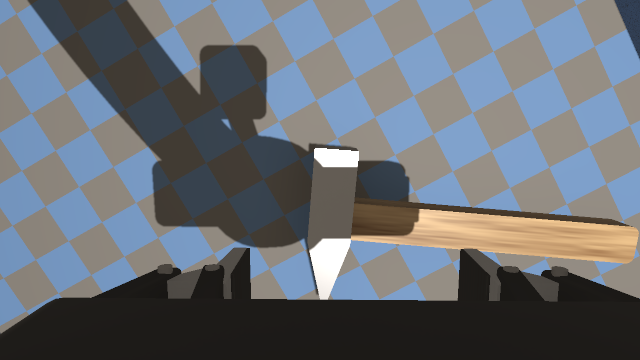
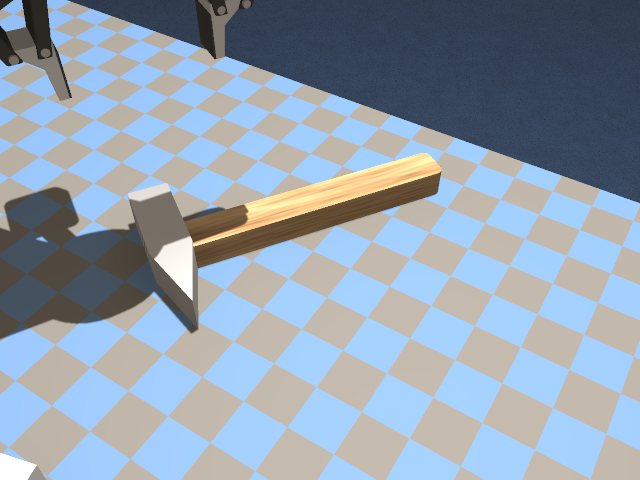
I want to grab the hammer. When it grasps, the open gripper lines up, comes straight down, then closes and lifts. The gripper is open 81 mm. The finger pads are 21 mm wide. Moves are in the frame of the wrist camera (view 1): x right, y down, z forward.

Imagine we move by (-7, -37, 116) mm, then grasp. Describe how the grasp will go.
It's held firmly, and lifts cleanly.
